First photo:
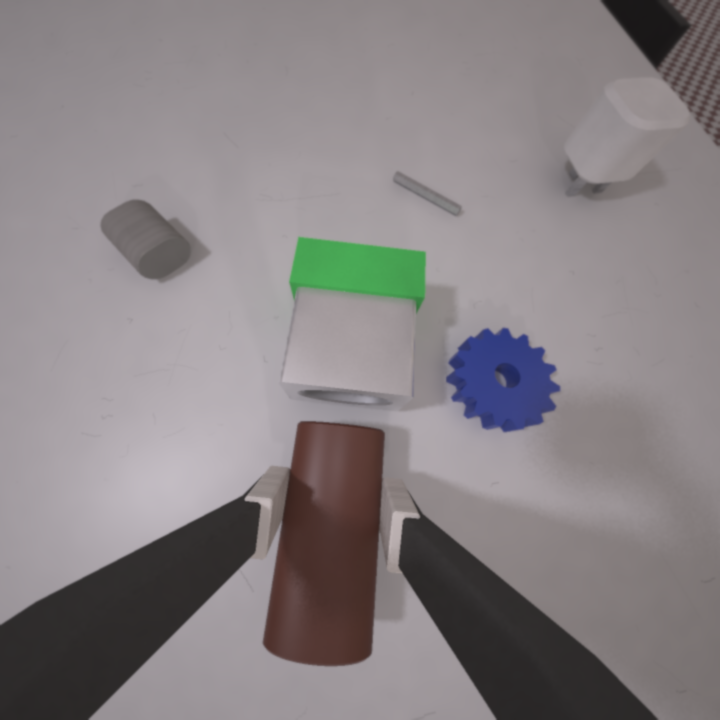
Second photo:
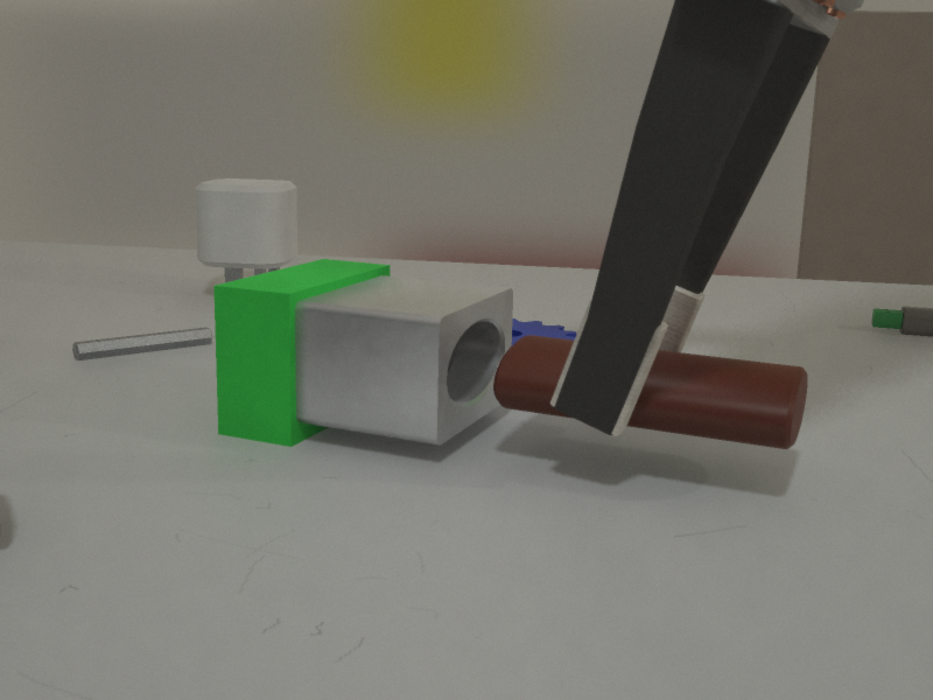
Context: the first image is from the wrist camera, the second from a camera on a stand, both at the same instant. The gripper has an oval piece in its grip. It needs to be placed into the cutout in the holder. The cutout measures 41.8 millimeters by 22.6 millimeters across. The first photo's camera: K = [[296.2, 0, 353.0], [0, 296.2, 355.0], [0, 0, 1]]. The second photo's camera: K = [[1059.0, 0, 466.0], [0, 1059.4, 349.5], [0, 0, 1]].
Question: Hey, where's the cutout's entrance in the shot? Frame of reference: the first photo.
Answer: (345, 398)

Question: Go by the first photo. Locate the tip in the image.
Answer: (341, 425)

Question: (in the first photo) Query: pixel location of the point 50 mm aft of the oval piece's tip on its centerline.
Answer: (327, 558)

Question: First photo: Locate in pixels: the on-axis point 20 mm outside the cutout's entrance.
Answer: (340, 444)

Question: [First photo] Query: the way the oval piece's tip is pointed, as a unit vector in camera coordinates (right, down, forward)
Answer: [0.10, -0.93, 0.34]

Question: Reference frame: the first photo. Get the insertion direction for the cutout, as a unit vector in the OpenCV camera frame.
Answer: [0.10, -0.93, 0.35]

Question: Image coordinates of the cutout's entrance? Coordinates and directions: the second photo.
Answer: (477, 362)

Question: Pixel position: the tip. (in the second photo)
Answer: (517, 370)

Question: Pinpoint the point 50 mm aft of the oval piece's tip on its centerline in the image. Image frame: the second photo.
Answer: (692, 393)

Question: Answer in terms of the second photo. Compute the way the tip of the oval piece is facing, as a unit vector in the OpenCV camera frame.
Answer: [-0.92, -0.12, 0.38]

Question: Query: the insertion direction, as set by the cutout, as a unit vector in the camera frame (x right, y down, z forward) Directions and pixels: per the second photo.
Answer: [-0.92, -0.11, 0.38]

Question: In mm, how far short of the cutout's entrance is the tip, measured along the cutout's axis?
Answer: 12.2 mm

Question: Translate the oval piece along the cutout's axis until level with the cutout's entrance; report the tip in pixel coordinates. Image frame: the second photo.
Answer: (477, 365)

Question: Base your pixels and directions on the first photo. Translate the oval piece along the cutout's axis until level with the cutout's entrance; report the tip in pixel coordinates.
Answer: (344, 398)

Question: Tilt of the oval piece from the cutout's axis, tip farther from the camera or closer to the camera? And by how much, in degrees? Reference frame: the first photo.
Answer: 0°

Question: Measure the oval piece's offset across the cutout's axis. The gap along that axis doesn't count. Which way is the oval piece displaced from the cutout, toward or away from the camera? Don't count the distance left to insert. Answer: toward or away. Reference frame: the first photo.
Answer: away

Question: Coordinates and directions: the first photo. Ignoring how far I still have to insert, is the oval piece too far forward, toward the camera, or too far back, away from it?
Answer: It's too far back.

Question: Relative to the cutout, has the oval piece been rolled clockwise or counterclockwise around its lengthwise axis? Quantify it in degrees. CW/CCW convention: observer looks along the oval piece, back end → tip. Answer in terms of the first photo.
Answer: 0°

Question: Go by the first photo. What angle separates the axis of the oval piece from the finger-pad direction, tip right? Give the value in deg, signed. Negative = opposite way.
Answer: 0

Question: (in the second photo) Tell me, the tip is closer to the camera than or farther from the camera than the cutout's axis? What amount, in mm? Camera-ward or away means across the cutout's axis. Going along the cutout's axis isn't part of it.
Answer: farther, 0.1 mm

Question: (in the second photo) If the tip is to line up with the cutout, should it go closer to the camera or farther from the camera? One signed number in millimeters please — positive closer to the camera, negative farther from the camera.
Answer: 0.1
